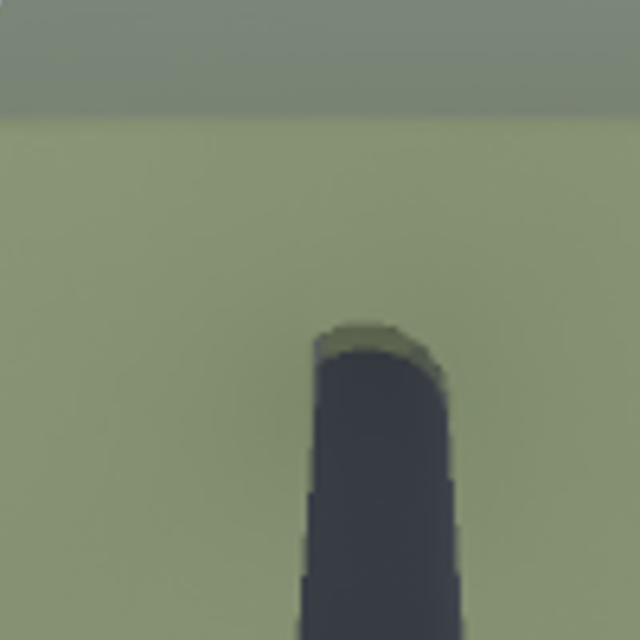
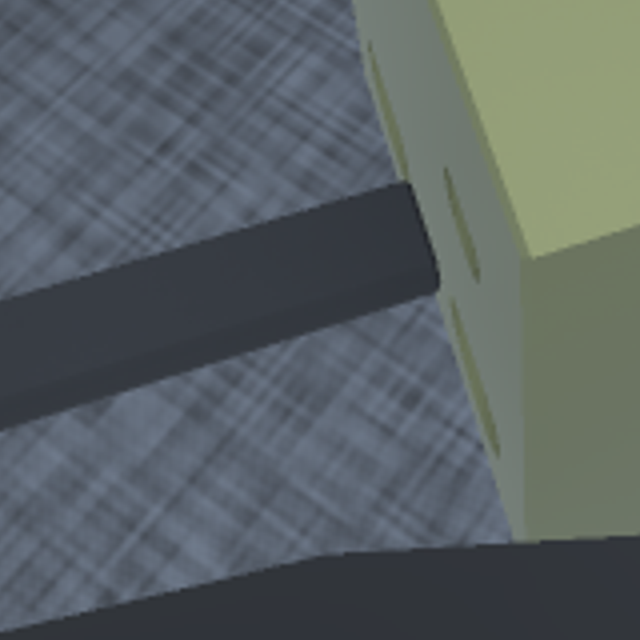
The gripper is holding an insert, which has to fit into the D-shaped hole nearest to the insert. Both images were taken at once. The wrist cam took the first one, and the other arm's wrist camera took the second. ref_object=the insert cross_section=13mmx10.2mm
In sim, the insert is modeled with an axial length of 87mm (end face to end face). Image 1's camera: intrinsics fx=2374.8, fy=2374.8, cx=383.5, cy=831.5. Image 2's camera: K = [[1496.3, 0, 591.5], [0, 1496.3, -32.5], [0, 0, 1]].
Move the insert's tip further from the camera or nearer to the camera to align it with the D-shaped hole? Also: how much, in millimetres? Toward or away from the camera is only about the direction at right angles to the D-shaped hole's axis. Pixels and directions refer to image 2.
Nearer, 0.2 mm
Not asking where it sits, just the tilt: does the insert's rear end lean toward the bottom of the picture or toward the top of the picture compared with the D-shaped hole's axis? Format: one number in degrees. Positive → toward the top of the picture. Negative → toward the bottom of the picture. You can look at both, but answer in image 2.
0
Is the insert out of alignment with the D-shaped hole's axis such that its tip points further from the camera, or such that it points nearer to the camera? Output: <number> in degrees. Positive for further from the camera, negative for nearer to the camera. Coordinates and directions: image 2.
0
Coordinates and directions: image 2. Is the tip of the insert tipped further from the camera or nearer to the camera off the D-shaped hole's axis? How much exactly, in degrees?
0°
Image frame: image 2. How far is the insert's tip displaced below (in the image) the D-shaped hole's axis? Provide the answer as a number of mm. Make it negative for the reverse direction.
0.1
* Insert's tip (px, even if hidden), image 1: (366, 426)
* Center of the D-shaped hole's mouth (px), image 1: (364, 408)
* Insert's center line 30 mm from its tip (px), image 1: (363, 578)
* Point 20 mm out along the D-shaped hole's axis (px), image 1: (362, 501)
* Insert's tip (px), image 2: (425, 234)
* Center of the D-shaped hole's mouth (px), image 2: (461, 223)
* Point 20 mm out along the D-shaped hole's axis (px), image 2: (284, 277)
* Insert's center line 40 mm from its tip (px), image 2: (58, 347)
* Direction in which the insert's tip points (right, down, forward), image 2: [0.94, -0.26, 0.23]
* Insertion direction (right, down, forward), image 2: [0.94, -0.25, 0.23]
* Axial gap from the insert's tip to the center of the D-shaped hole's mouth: 4.1 mm
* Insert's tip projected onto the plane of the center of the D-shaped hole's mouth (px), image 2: (461, 223)
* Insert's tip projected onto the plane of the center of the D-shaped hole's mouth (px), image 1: (366, 408)
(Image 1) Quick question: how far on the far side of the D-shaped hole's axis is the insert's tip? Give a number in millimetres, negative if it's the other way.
0.0
